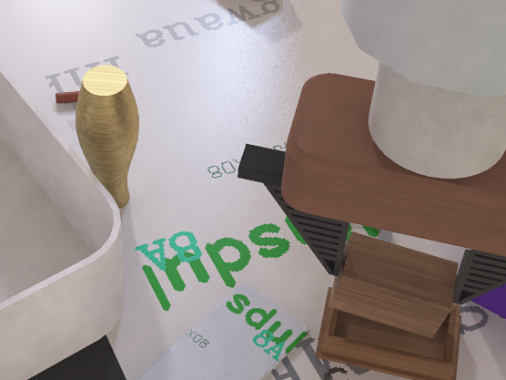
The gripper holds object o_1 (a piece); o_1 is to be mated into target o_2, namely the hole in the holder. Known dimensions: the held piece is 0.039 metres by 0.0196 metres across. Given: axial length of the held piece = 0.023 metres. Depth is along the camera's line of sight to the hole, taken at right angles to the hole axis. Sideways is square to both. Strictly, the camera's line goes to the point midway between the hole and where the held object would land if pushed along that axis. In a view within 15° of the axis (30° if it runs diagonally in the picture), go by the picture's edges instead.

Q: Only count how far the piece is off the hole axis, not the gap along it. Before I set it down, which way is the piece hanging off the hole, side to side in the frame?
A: Left
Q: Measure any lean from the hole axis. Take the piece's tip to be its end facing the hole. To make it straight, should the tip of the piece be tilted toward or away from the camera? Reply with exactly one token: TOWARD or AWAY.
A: TOWARD
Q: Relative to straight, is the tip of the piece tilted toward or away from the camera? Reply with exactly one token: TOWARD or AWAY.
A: AWAY
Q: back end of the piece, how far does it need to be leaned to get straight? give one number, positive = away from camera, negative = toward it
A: +4°
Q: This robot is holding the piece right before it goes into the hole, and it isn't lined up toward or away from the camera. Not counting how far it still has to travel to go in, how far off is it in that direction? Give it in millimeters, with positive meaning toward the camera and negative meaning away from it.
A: -3.3 mm
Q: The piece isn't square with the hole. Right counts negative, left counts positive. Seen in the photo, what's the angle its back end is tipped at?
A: -7°
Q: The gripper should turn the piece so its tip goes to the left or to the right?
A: So the tip goes to the right.
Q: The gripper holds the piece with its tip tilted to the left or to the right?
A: The tip is tilted to the left.
